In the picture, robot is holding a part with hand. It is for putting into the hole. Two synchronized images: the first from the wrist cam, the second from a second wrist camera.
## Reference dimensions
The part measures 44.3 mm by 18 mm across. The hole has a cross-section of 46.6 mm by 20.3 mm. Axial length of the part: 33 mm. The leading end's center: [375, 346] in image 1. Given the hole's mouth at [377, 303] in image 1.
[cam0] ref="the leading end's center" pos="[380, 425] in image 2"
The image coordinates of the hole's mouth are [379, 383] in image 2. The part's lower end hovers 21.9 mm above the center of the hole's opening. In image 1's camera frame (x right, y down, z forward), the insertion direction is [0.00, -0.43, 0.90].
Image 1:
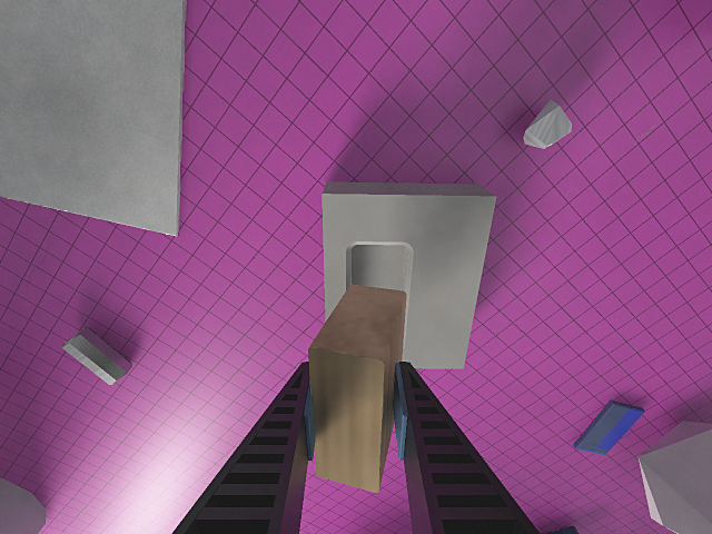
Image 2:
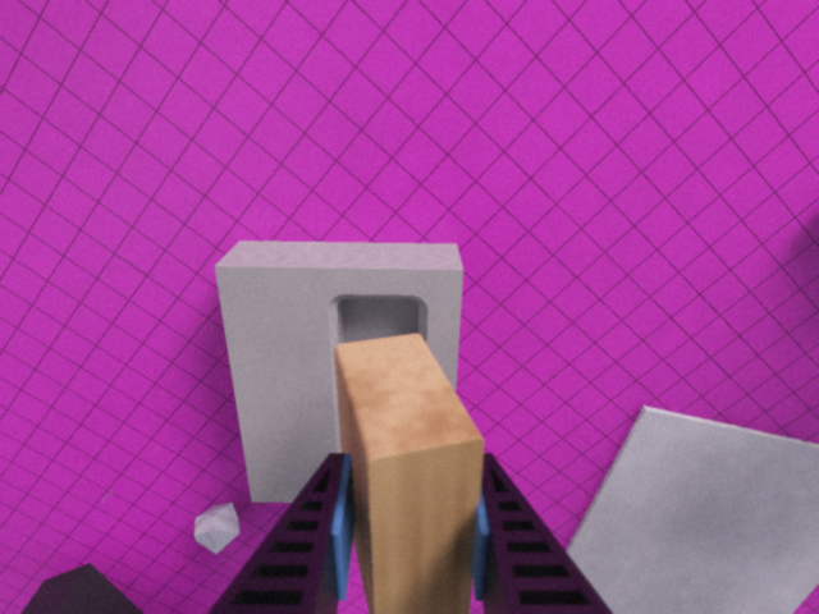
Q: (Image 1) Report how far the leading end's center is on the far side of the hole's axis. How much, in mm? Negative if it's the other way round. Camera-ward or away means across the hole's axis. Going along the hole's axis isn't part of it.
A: 3.3
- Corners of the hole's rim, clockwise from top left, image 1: [351, 246], [408, 247], [399, 351], [350, 351]
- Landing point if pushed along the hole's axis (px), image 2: [385, 372]
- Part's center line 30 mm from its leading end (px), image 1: [349, 416]
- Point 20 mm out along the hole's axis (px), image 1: [380, 334]
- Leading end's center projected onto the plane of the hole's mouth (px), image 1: [372, 310]
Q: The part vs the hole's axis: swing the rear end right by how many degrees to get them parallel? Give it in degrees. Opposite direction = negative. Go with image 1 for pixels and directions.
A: 16
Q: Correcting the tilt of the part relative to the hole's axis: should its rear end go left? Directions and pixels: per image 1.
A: No
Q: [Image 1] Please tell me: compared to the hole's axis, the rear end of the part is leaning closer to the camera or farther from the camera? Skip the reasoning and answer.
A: Closer
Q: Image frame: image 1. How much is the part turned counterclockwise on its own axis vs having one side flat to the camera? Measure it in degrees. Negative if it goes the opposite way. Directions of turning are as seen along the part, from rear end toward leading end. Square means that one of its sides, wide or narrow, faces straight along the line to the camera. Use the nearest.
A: 15
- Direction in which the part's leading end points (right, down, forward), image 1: [0.27, -0.39, 0.88]
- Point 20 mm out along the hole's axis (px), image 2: [374, 433]
